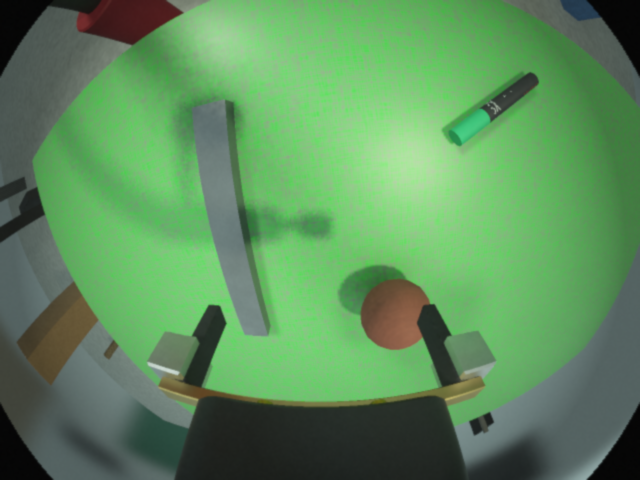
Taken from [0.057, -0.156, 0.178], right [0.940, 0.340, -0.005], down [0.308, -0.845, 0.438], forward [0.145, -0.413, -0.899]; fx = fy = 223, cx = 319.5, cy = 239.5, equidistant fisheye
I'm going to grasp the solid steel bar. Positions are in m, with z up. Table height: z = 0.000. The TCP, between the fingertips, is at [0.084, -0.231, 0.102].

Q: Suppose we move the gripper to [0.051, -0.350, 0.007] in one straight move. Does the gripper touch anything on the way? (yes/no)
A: no
